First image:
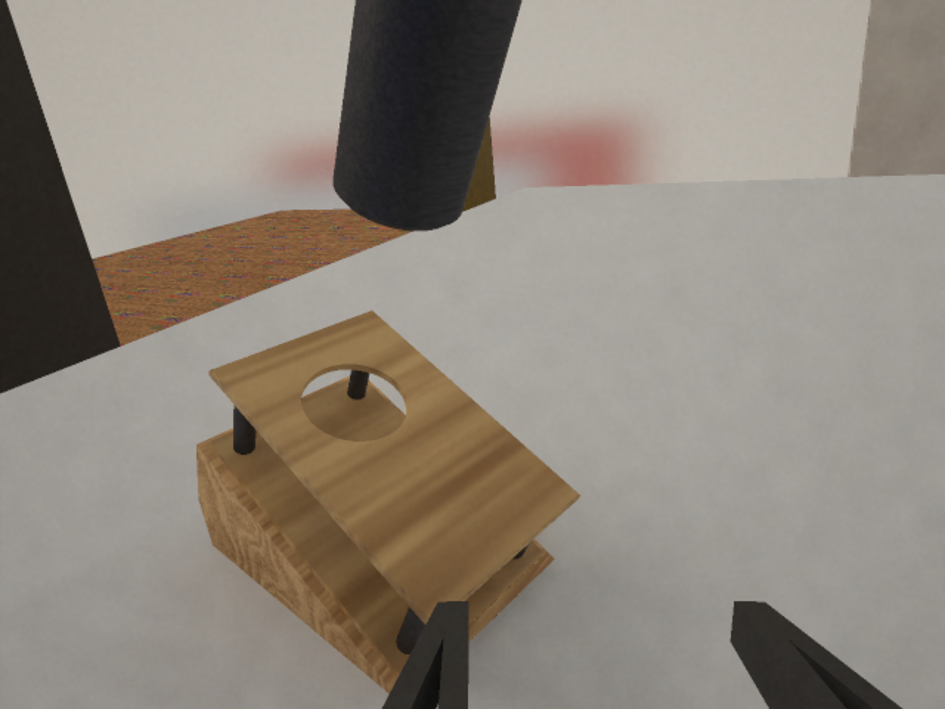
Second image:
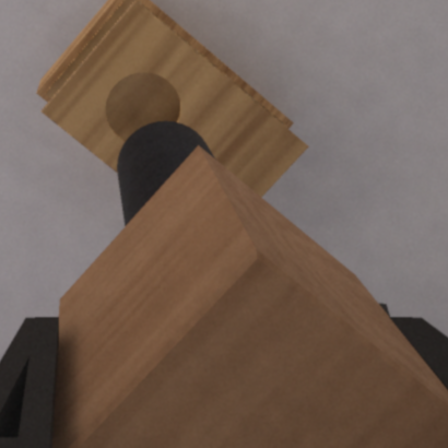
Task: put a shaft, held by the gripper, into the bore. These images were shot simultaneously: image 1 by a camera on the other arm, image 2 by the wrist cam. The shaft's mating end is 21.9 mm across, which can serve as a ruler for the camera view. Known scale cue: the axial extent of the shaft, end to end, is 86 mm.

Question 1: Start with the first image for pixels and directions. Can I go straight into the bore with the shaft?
Yes. It's lined up and straight, so guide it straight in.
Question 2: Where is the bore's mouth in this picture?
[355, 400]
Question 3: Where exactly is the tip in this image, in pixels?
[398, 199]
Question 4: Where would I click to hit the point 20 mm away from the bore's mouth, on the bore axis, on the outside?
[369, 331]
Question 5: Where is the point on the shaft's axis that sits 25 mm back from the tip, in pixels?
[430, 42]
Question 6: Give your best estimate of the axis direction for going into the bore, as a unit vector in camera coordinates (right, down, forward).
[-0.26, 0.73, 0.63]
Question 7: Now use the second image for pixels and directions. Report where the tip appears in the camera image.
[163, 165]
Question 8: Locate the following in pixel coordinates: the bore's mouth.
[143, 109]
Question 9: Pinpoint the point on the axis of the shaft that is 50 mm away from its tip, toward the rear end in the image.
[202, 274]
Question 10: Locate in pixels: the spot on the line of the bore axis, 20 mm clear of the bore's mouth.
[149, 128]
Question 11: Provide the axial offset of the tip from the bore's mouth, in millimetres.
49.3 mm
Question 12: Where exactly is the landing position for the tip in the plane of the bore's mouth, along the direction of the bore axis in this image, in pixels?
[144, 109]
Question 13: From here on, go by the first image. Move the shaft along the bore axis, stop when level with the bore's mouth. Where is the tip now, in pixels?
[357, 401]
